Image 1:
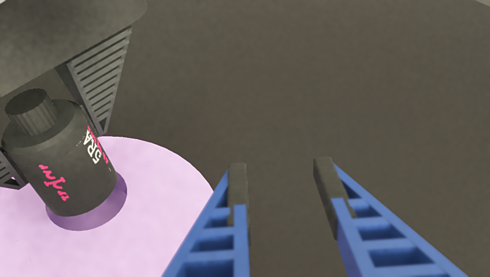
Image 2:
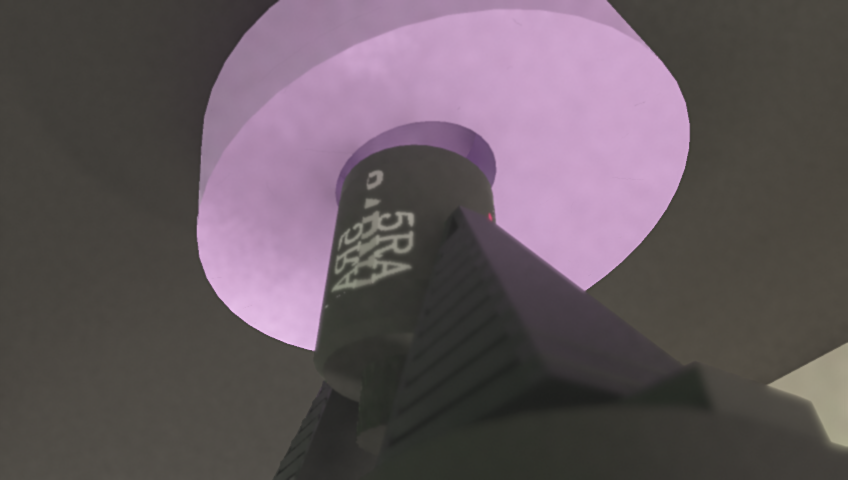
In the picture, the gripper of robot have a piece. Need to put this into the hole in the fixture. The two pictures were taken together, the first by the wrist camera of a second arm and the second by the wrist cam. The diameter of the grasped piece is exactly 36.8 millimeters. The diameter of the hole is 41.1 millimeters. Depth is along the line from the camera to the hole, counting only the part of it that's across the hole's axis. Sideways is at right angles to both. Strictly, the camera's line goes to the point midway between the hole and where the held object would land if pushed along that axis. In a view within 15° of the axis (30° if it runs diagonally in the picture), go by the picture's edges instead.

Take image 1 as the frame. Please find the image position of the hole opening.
(86, 196)
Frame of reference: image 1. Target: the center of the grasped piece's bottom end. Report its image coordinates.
(83, 190)
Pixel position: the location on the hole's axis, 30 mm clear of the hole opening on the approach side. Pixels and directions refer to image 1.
(72, 159)
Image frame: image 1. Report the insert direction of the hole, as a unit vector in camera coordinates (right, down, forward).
[-0.02, 0.67, 0.74]
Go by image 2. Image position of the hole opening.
(418, 187)
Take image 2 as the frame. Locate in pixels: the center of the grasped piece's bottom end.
(417, 197)
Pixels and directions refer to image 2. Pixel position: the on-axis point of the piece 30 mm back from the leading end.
(414, 301)
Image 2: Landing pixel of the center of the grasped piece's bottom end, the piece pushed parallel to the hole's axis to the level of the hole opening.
(414, 186)
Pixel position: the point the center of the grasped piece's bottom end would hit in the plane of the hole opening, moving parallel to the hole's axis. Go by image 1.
(85, 194)
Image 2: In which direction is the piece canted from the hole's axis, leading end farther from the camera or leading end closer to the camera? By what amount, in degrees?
farther, 4°
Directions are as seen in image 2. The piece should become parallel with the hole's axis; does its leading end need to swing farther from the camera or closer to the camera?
closer
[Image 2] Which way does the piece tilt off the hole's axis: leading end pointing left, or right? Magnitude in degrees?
right, 13°
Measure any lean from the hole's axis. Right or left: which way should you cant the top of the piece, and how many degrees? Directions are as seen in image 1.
Right, 8 degrees
